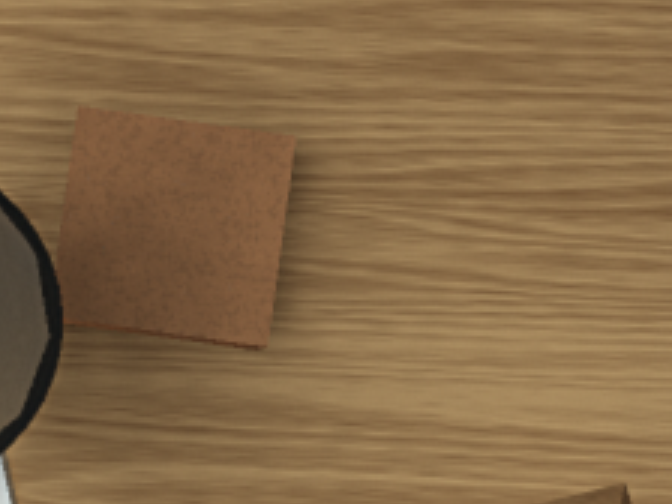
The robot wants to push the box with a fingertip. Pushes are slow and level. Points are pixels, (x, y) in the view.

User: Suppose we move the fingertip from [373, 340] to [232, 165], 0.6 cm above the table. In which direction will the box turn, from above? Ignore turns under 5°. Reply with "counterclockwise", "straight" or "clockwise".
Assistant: counterclockwise
